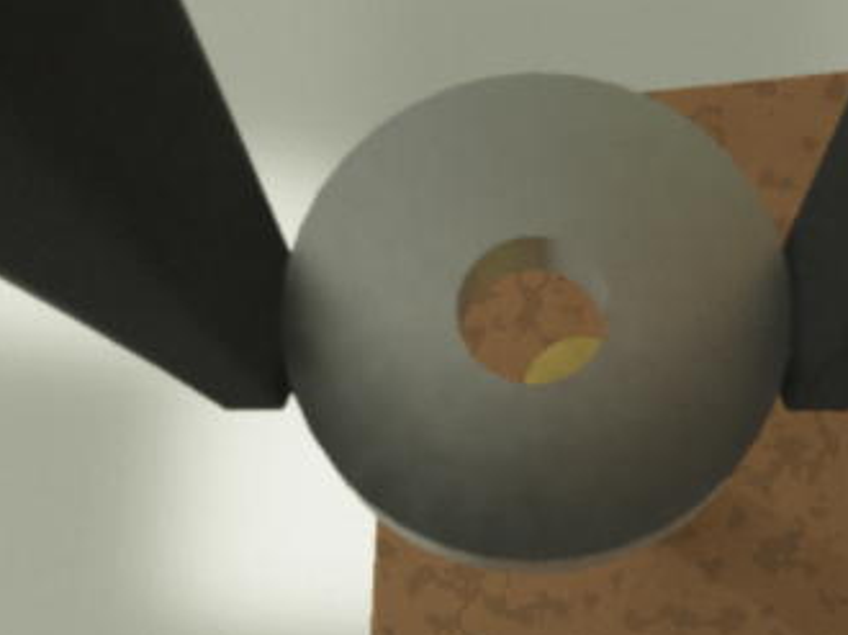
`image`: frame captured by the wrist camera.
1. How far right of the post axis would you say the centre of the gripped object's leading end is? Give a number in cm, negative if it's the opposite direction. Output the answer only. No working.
0.0
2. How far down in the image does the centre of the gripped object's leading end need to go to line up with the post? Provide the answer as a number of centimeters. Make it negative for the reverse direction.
0.0
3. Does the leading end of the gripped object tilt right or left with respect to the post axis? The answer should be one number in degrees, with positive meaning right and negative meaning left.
-14
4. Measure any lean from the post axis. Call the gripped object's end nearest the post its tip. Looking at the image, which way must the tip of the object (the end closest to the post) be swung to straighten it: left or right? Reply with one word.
right
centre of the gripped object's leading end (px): [533, 339]
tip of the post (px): [577, 392]
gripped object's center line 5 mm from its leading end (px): [533, 319]
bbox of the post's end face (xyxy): [522, 337, 634, 449]
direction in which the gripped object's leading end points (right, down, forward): [0.06, 0.18, 0.98]
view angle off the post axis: 19°
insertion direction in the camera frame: [0.30, 0.17, 0.94]
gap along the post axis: 1.7 cm
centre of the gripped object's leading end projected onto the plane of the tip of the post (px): [577, 392]
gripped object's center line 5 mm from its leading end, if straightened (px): [517, 320]
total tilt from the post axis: 14°
